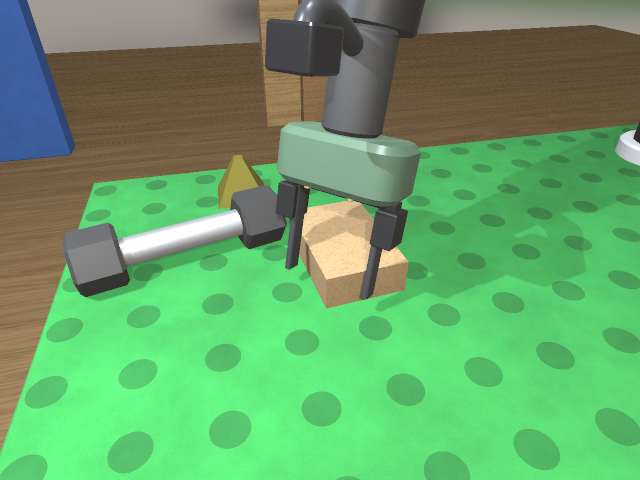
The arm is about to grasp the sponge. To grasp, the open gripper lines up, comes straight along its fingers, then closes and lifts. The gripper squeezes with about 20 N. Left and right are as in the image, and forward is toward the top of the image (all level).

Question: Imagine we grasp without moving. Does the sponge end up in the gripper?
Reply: No.
